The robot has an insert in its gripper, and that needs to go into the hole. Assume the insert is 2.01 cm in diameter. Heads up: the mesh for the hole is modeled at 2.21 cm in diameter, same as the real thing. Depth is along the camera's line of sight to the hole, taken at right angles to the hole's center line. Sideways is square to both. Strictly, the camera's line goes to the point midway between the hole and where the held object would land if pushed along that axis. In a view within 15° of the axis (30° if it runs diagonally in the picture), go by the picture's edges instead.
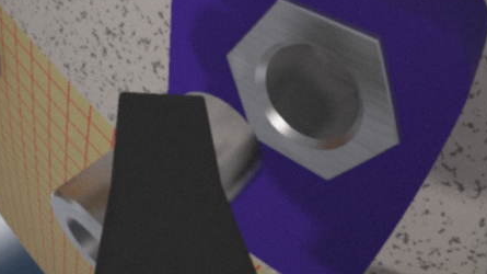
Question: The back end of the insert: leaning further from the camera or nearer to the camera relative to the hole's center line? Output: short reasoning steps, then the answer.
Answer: If it were straight, the insert would be seen about 54° from end-on
It's seen about 57° from end-on
Its back end leans 57 - 54 = 3° further from the camera, so its leading end points nearer to the camera
Answer: further
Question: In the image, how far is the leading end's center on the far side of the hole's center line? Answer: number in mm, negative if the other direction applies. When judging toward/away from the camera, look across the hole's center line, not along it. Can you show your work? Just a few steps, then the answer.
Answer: Leading end at [216, 140], hole at [306, 97]
Gap along the axis ≈ 20.9 mm
Pushed straight in, it lands at [280, 87]
Its miss has a component of 12.7 px further from the camera
Scale that way ≈ 3.62 px/mm
Offset = 12.7 / 3.62 = 3.5 mm
Answer: 3.5
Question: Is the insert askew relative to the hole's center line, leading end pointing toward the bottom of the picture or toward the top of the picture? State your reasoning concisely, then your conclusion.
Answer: Leading end at [216, 140]
20 mm back along its center line: [135, 211]
If it were straight, that would be at [132, 204]
The difference has a component of 6.7 px toward the bottom of the picture
At about 6.45 px/mm, that's 6.7 / 6.45 = 1.0 mm
Its back end leans asin(1.0 / 20) = 3° that way, so its leading end points toward the top of the picture
Answer: up
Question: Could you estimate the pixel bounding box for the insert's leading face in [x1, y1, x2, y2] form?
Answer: [174, 92, 263, 184]
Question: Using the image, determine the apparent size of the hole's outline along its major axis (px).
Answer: 108 px
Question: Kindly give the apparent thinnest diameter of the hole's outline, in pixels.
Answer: 82 px
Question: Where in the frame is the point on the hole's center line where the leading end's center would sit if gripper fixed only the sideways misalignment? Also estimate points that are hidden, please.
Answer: [245, 155]
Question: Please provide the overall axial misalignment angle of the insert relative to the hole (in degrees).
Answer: 4 deg
